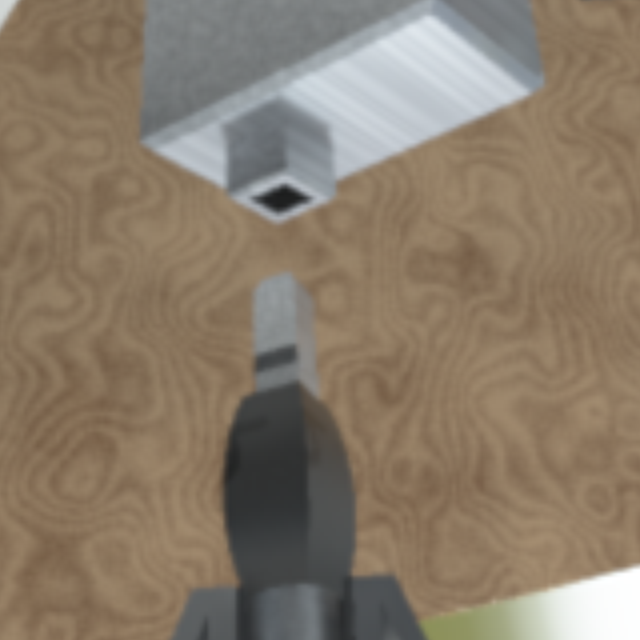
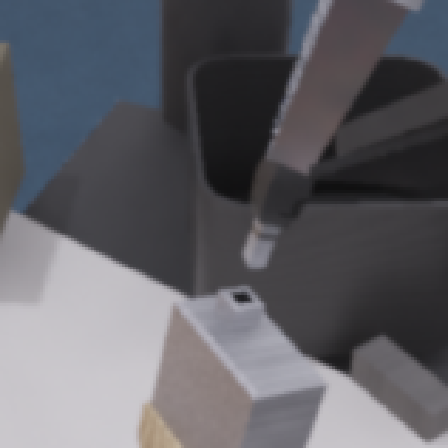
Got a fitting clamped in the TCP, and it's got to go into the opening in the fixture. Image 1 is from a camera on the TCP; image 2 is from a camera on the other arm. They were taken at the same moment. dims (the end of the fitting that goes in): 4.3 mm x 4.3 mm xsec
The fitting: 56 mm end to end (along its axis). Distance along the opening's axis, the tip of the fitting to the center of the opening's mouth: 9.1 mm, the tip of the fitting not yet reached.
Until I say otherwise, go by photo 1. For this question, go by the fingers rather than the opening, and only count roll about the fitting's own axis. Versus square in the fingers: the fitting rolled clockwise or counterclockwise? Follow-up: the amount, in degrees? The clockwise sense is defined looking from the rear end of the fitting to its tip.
Can't tell exactly from this view: probably between 7° counterclockwise and 43° counterclockwise. A closer look or another angle would help.
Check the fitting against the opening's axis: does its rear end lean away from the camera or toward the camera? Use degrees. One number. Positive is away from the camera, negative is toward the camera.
-5
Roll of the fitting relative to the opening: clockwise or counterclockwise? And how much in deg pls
Unclear from this view: probably between 40° clockwise and 3° clockwise. I'd look again from closer, or from another side.
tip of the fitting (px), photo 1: (283, 282)
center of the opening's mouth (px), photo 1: (282, 199)
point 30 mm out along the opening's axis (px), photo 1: (292, 507)
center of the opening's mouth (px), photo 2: (242, 297)
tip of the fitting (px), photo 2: (252, 264)
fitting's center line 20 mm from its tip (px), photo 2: (280, 188)
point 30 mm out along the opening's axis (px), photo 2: (273, 182)
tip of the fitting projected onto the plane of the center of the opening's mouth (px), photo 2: (243, 297)
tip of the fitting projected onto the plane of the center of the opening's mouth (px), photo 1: (280, 198)
